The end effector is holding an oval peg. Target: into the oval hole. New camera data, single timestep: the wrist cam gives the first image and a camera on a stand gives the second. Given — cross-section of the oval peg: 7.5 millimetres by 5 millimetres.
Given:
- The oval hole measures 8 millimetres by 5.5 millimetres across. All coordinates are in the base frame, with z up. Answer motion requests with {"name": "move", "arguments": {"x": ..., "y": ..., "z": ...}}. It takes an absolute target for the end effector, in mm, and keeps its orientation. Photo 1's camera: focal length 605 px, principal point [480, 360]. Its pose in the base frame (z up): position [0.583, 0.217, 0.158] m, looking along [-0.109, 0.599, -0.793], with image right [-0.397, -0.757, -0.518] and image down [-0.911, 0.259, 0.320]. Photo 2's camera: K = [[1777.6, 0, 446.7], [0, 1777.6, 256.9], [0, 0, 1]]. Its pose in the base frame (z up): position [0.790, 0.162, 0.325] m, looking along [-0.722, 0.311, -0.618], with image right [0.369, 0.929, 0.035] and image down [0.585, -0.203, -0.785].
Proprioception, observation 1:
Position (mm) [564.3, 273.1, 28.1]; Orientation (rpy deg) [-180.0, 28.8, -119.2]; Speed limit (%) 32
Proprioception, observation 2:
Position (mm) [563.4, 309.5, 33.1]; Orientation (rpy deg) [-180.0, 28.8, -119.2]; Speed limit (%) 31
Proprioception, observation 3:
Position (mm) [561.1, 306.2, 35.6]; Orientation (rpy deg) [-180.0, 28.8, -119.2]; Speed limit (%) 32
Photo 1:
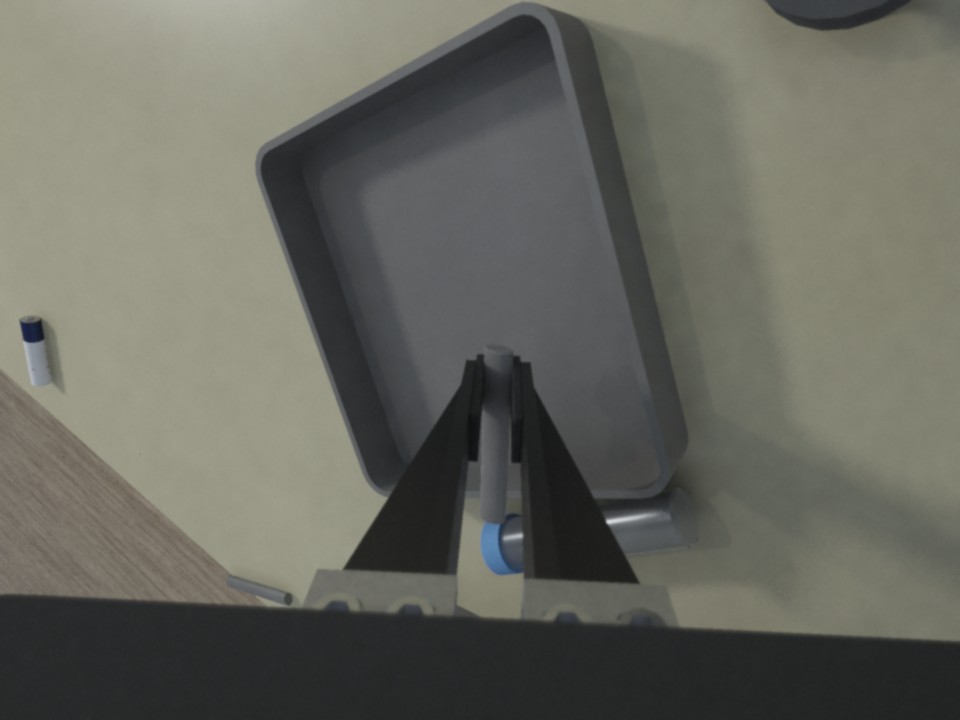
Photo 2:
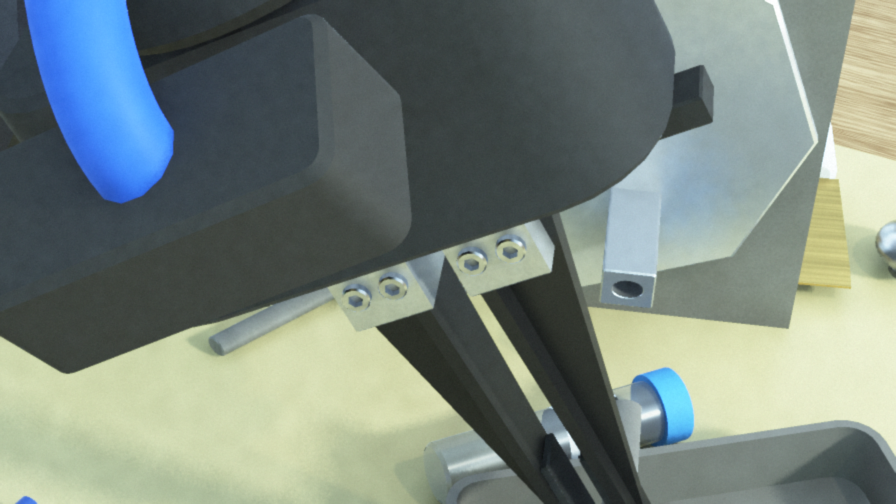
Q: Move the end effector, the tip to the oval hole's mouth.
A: {"name": "move", "arguments": {"x": 522.1, "y": 325.8, "z": 35.6}}
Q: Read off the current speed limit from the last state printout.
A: 32%
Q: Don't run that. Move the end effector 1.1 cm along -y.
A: {"name": "move", "arguments": {"x": 561.1, "y": 295.2, "z": 35.6}}
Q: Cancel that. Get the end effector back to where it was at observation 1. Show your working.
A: Now at [561.1, 306.2, 35.6]
Move by [3.2, -33.1, -7.5]
x: 561.1 + 3.2 = 564.3
y: 306.2 - 33.1 = 273.1
z: 35.6 - 7.5 = 28.1
Answer: {"name": "move", "arguments": {"x": 564.3, "y": 273.1, "z": 28.1}}
